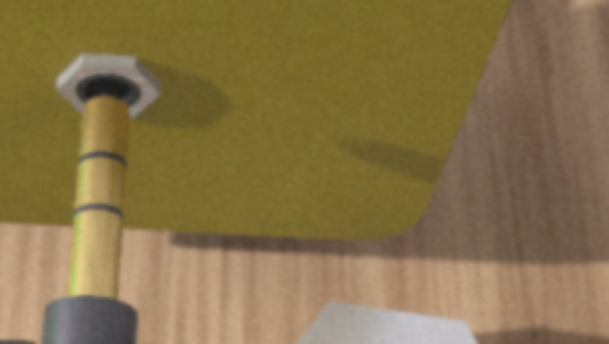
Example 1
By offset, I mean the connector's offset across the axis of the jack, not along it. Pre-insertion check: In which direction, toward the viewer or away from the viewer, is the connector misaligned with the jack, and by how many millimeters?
Toward the viewer, 3.7 mm
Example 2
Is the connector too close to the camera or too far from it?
Too close
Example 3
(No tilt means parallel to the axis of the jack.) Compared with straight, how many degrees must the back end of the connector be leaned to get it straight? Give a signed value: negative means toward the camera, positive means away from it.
-2.5°
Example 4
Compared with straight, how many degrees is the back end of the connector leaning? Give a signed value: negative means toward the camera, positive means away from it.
+2.5°
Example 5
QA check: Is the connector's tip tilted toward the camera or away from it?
The tip is tilted 2.5° toward the camera.
